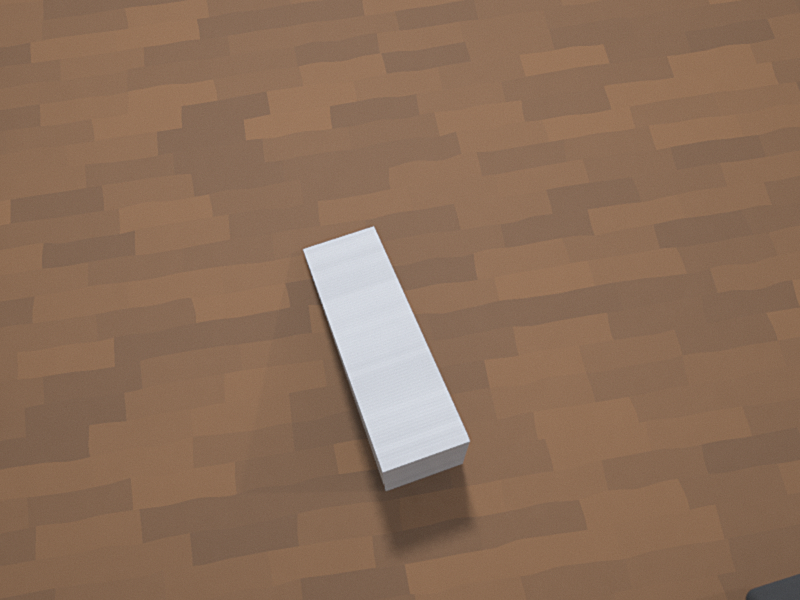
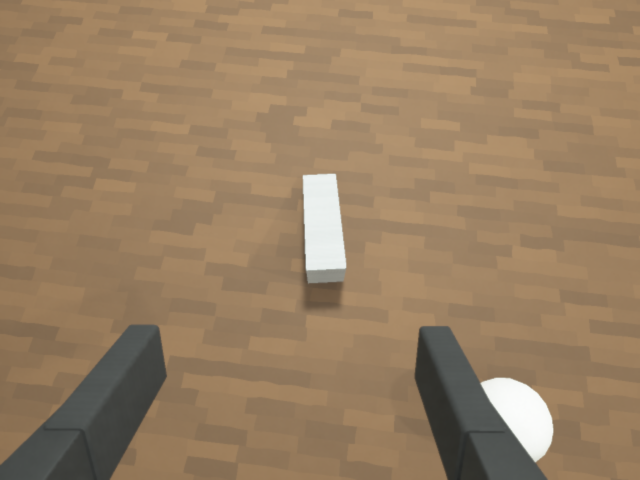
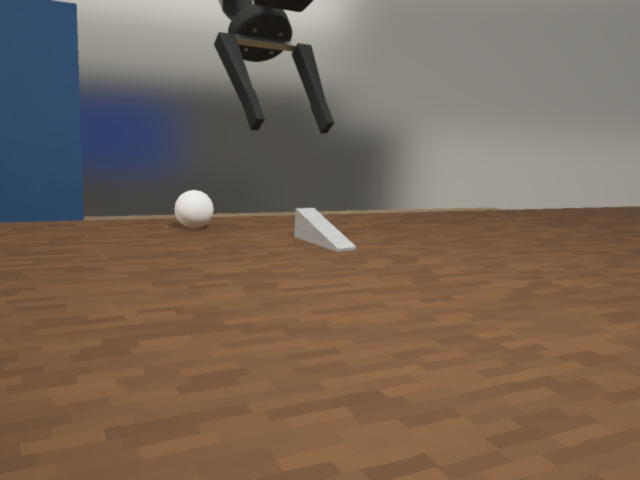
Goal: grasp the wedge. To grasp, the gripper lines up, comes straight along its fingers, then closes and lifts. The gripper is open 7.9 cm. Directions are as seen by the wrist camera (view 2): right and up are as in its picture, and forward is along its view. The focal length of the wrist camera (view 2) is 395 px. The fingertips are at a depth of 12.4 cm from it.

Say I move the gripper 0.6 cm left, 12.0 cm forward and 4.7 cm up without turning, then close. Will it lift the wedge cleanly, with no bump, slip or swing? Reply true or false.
true
